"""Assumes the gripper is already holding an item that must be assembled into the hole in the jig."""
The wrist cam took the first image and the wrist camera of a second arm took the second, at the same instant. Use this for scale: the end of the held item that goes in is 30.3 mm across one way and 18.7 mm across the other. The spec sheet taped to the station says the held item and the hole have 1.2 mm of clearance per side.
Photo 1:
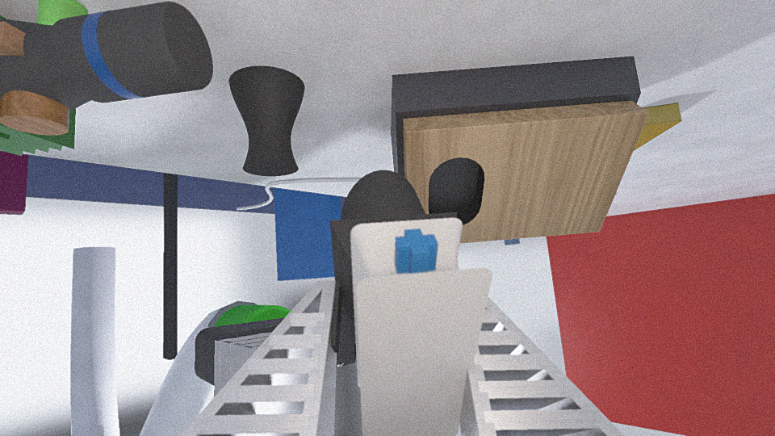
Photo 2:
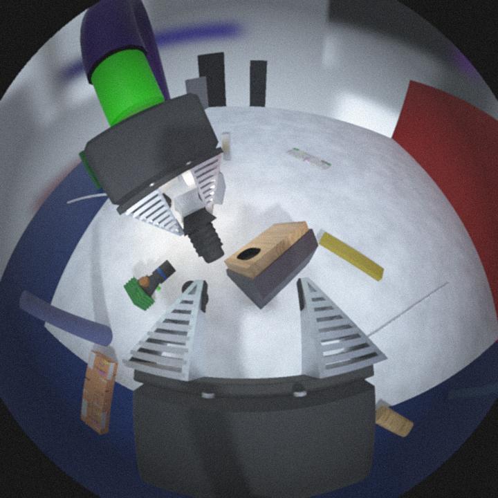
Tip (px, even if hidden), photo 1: (378, 213)
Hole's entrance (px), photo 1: (455, 195)
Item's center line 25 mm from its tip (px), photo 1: (389, 258)
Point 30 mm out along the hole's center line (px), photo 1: (475, 248)
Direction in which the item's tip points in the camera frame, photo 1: [-0.15, -0.52, 0.84]
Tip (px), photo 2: (214, 258)
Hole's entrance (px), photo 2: (248, 253)
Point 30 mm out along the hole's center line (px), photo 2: (233, 227)
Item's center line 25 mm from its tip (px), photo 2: (202, 235)
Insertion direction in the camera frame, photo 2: [0.46, 0.83, 0.32]
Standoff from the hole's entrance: 14.6 mm
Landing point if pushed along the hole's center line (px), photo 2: (222, 270)
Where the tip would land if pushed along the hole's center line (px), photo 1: (376, 189)

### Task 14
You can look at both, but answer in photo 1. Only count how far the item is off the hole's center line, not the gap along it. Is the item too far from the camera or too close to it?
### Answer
Too close to the camera, by 10.6 mm.

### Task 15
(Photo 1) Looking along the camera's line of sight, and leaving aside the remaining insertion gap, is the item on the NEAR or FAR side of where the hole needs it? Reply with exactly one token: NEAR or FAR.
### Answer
NEAR

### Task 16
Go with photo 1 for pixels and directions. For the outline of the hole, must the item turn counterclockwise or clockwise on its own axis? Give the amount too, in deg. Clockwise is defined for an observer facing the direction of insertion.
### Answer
Counterclockwise, 5 degrees

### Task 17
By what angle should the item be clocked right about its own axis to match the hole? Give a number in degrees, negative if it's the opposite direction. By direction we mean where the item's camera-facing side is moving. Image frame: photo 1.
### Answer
-5

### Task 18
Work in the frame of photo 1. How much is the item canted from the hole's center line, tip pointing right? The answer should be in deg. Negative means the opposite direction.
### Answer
-6

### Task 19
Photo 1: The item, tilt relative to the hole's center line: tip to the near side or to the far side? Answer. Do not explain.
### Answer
Far side

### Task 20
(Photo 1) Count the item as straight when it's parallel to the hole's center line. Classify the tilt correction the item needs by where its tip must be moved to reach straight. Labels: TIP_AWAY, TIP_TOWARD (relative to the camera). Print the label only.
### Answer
TIP_TOWARD
